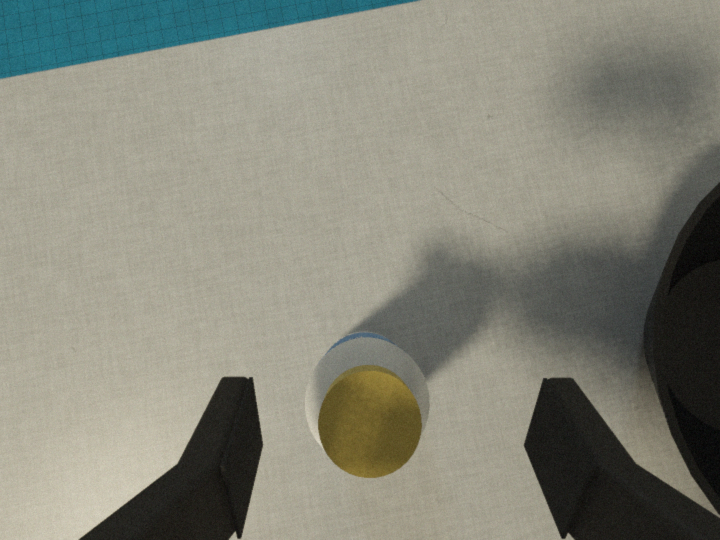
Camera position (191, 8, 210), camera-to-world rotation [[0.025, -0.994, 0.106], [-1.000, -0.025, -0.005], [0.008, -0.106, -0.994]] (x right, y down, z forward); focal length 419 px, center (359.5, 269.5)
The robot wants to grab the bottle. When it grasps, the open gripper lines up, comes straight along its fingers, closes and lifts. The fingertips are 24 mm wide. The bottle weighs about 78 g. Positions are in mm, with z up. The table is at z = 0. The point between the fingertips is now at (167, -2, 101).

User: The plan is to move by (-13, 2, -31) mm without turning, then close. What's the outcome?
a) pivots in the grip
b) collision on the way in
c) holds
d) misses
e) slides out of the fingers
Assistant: c
